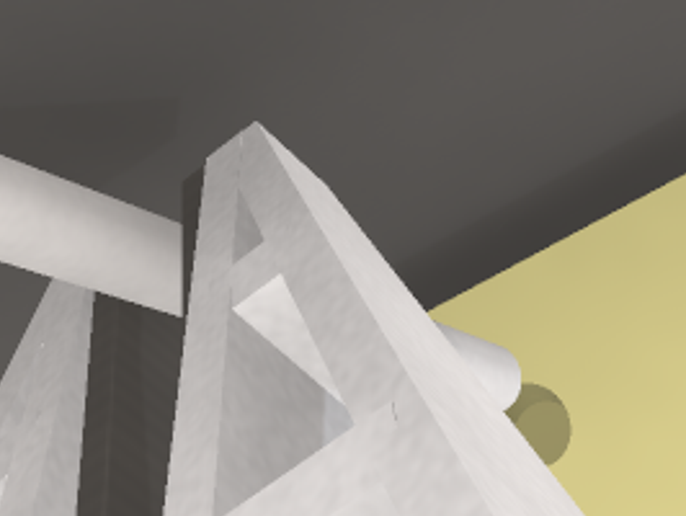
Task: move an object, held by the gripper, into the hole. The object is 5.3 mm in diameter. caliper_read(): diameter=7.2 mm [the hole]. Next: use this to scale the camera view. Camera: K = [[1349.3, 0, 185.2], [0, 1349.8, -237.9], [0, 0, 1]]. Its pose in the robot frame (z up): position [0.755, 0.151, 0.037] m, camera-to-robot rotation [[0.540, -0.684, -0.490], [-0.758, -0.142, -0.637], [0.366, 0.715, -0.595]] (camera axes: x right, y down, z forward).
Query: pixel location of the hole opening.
(531, 425)
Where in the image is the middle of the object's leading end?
(492, 378)
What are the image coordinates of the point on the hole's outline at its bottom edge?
(536, 468)
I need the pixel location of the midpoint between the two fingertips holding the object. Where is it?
(186, 233)
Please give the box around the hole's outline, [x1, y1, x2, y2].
[492, 383, 570, 468]
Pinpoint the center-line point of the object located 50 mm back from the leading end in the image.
(109, 245)
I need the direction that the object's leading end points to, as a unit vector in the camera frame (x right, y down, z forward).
[0.61, 0.46, 0.65]
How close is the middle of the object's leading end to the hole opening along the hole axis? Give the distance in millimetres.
Hard to tell when looking along the axis: about 12 to 28 mm. A side view would help.
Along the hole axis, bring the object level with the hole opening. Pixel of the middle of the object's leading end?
(519, 401)
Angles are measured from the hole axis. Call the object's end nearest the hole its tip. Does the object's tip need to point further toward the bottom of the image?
No
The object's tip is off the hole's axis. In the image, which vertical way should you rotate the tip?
Up
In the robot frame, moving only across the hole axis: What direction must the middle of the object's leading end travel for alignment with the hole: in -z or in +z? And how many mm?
+z, 2.2 mm
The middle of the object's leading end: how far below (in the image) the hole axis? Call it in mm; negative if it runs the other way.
-2.1
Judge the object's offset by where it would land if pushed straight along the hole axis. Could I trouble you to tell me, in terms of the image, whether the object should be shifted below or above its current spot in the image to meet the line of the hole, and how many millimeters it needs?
Below, 2.1 mm
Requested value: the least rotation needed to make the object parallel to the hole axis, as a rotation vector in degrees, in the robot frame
[8, -5, -16]
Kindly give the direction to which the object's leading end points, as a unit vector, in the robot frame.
[-0.30, -0.94, 0.16]
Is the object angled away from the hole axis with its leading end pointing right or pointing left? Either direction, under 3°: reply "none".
Right
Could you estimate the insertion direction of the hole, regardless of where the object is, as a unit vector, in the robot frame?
[-0.55, -0.83, 0.00]
